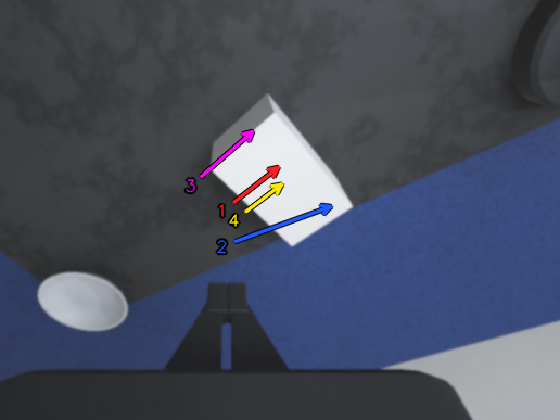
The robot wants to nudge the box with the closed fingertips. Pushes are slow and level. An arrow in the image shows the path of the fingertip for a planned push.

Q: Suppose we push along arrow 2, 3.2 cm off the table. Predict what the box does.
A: It slides, and turns counterclockwise by about 40° (seen from above).
